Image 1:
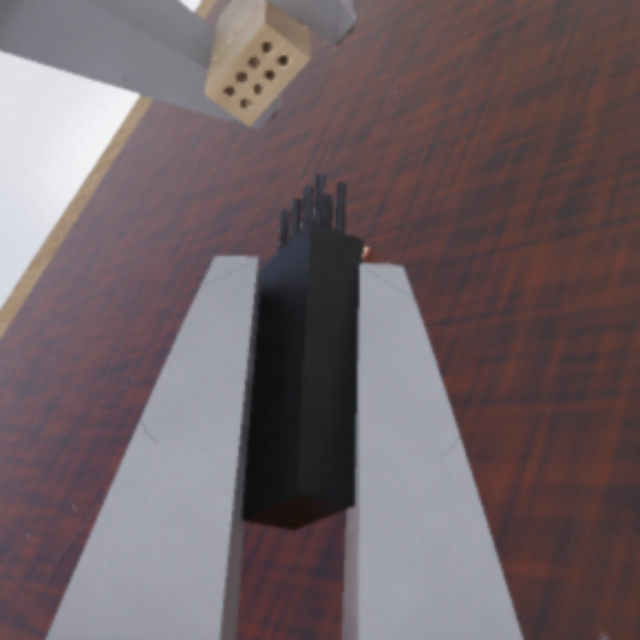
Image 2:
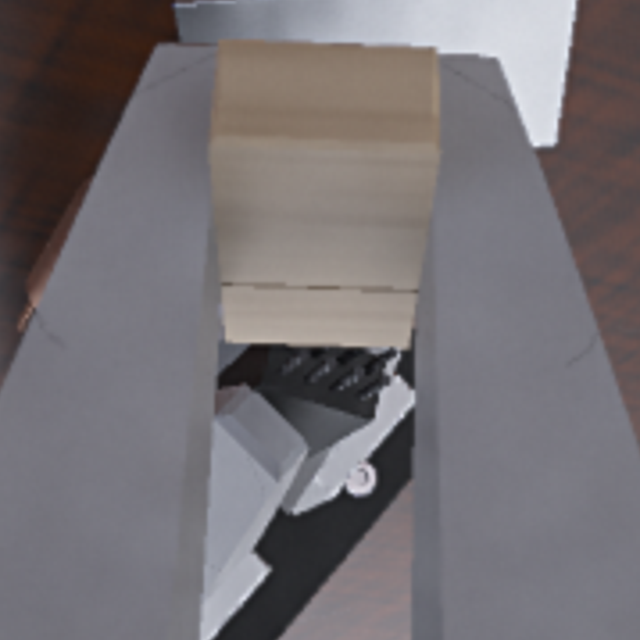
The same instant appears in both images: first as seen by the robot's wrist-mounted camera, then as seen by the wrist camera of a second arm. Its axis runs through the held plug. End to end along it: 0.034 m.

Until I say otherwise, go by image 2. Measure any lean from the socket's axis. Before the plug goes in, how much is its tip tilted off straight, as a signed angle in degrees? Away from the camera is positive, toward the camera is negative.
-10°

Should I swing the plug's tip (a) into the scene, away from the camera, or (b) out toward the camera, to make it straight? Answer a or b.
a

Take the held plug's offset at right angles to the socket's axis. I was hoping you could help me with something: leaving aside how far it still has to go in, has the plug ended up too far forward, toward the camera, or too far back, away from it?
back

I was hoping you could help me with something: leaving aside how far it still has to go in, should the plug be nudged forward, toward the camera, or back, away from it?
forward

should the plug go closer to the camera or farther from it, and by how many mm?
closer to the camera, 7.0 mm

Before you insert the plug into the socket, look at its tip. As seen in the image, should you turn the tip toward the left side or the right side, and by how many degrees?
The left side, 17 degrees

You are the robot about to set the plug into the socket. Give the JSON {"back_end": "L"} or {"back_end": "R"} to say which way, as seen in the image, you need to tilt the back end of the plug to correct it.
{"back_end": "R"}

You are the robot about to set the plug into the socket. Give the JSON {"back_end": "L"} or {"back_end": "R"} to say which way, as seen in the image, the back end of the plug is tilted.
{"back_end": "L"}

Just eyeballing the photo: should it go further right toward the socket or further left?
It should go further left.

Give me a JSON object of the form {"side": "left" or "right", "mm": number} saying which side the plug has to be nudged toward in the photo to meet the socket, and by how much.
{"side": "left", "mm": 2.5}

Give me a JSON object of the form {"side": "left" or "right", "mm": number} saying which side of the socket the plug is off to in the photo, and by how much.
{"side": "right", "mm": 2.5}
